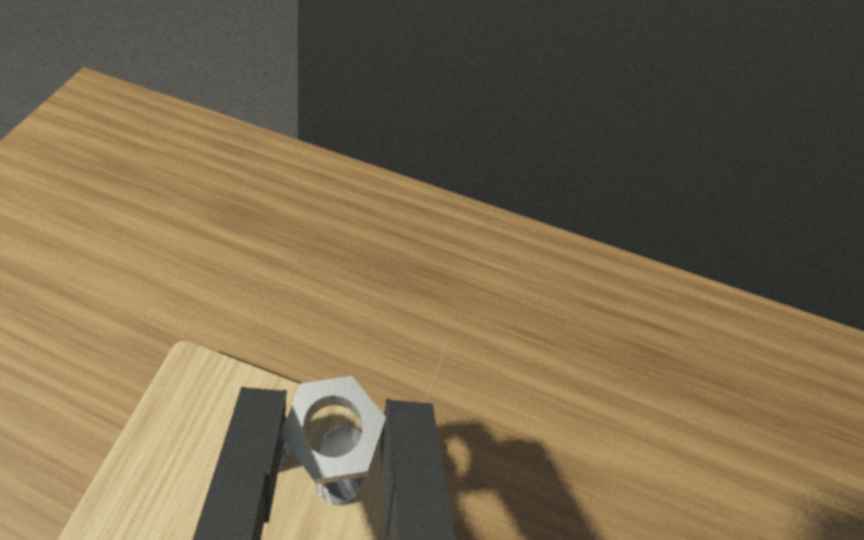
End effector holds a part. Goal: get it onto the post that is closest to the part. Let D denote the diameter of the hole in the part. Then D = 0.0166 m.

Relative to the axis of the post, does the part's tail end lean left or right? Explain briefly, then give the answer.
Leading end at [334, 434]
10 mm back along its center line: [333, 428]
If it were straight, that would be at [336, 422]
The difference has a component of 2.2 px left
At about 3.56 px/mm, that's 2.2 / 3.56 = 0.6 mm
Its tail end leans asin(0.6 / 10) = 3° that way, so its leading end points right
Answer: Left

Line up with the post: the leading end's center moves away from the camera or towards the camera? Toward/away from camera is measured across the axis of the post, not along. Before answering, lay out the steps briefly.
Leading end at [334, 434], post at [344, 450]
Gap along the axis ≈ 8.0 mm
Pushed straight on, it lands at [333, 443]
Its miss has a component of 4.6 px away from the camera
Scale that way ≈ 3.3 px/mm
Offset = 4.6 / 3.3 = 1.4 mm
Answer: Towards

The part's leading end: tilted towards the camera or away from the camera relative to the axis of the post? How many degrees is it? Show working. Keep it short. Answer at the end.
If it were straight, the part would be seen about 19° from end-on
It's seen about 10° from end-on
Its tail end leans 19 - 10 = 9° towards the camera, so its leading end points away from the camera
Answer: Away, 9 degrees

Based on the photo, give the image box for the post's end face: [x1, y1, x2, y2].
[321, 426, 368, 474]

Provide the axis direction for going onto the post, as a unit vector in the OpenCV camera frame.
[-0.03, 0.61, 0.79]

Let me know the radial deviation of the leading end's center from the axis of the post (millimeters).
4.0 mm
